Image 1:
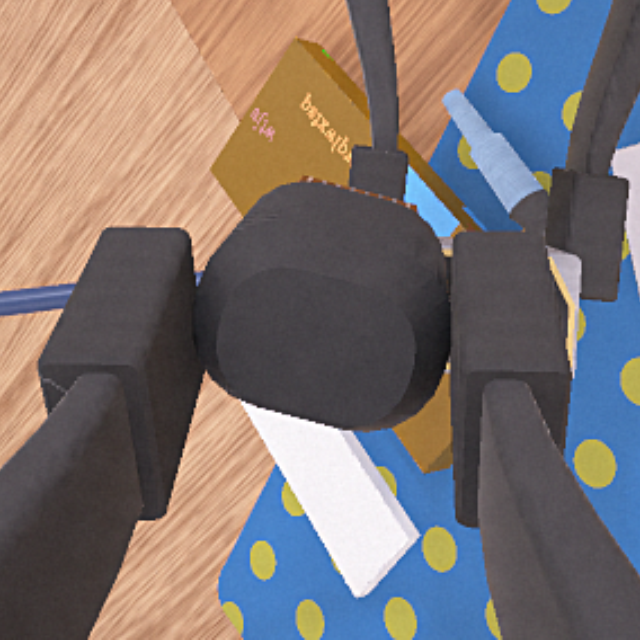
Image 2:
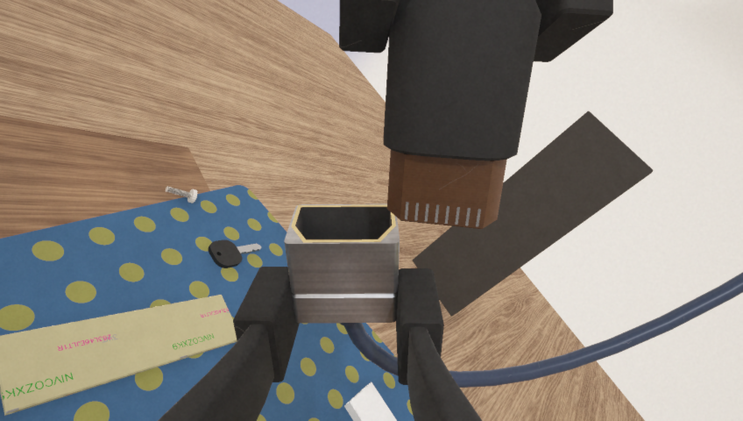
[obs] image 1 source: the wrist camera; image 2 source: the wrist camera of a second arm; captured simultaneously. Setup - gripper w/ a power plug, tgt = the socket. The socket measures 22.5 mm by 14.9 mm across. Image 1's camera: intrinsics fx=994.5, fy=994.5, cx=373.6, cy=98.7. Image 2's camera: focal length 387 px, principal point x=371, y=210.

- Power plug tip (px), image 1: x=346, y=241
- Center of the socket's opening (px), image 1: x=489, y=311
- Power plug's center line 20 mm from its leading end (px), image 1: x=334, y=281
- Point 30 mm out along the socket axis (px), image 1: x=527, y=347
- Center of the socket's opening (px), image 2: x=343, y=222
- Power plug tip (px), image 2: x=440, y=212
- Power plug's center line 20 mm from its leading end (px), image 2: x=452, y=113
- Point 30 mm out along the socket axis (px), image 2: x=337, y=92
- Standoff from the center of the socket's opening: 8 mm
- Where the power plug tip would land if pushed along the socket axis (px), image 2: x=437, y=242
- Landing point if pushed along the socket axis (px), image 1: x=346, y=238

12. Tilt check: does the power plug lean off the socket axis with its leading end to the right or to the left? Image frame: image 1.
Right

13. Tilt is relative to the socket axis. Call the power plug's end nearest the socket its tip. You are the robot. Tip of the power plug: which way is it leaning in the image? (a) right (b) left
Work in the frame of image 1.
a

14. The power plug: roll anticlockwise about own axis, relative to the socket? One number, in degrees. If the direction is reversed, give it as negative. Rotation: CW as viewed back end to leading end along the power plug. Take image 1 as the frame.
-10

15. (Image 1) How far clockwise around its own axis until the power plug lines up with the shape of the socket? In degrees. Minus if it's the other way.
-10

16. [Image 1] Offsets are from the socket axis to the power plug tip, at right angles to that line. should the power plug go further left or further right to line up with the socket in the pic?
further right

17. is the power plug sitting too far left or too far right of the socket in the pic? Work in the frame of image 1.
too far left

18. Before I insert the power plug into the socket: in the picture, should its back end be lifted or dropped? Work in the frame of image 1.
Lifted

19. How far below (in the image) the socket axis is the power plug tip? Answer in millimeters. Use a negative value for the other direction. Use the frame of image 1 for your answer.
-10
